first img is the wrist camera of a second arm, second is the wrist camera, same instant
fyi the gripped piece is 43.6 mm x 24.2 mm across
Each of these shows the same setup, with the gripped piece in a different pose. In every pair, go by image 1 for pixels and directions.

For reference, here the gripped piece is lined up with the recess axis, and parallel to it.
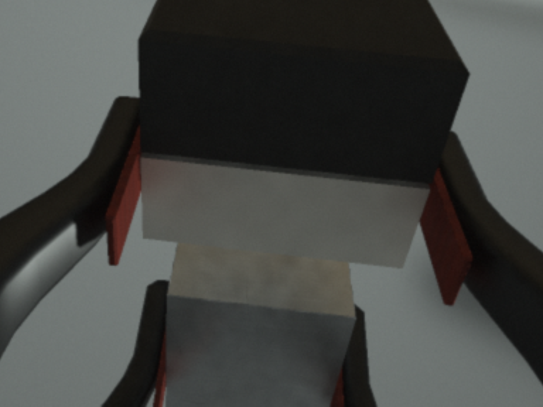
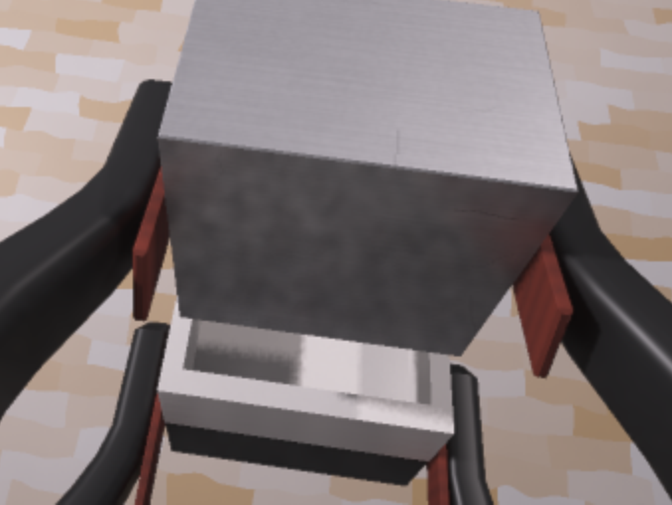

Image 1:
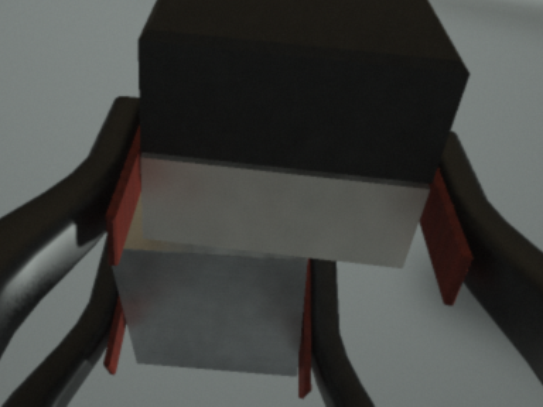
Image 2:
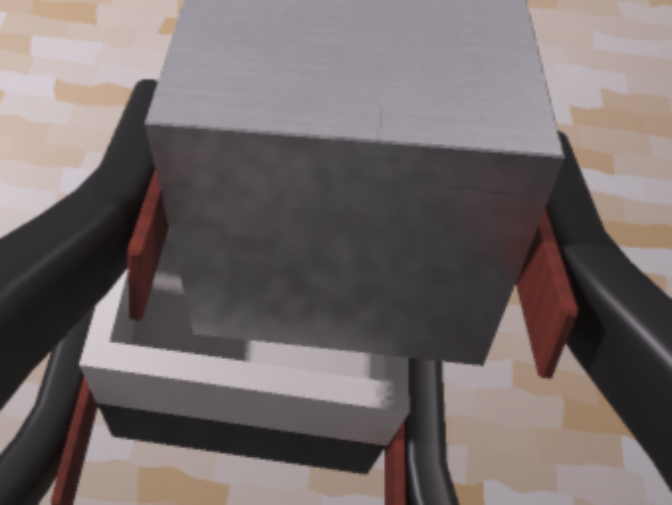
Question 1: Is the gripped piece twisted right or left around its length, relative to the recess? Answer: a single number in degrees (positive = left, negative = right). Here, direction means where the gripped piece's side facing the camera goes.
0
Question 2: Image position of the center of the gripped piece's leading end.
(212, 205)
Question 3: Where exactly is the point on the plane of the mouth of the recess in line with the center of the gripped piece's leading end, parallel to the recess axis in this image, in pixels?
(214, 180)

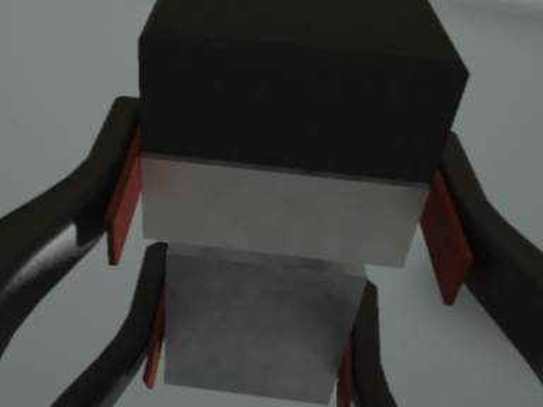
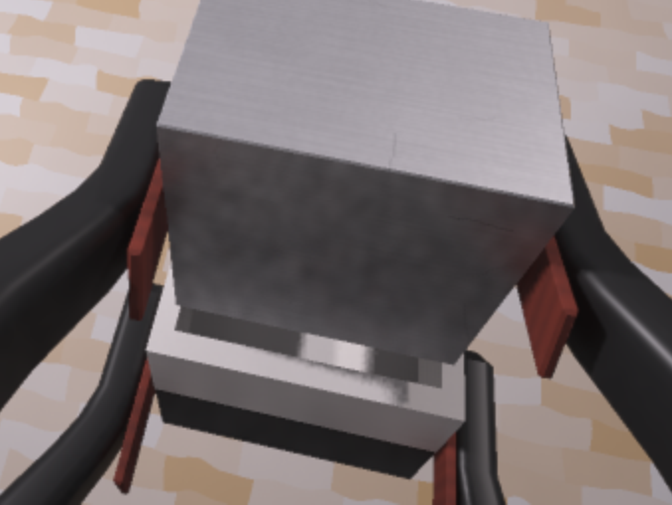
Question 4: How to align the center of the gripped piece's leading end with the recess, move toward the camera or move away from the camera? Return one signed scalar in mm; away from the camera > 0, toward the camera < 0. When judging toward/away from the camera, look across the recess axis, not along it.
0.0
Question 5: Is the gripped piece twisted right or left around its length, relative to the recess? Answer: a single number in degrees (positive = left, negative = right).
0
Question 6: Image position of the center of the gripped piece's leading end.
(267, 217)
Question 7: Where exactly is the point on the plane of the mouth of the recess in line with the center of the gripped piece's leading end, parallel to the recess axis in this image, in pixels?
(271, 187)

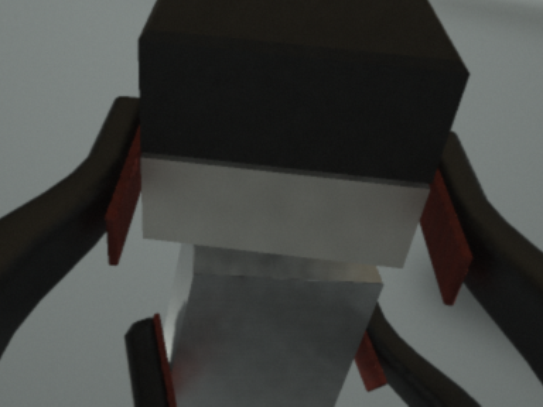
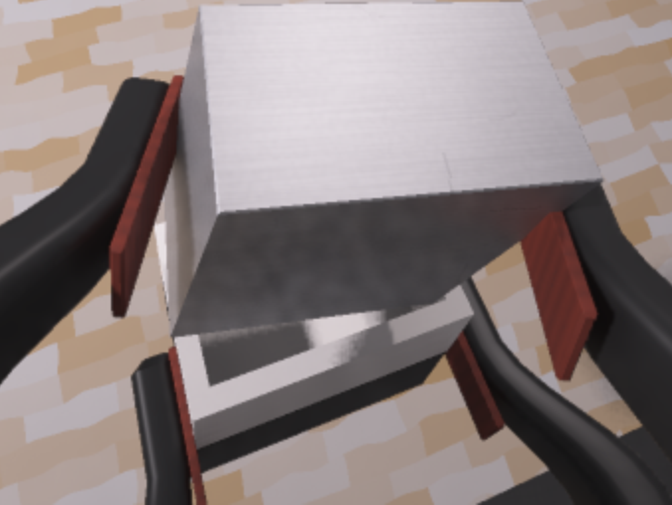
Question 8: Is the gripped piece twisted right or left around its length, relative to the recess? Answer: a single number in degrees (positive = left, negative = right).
-9
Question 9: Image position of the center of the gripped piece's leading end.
(282, 233)
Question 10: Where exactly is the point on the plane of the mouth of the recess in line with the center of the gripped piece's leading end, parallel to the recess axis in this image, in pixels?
(289, 188)
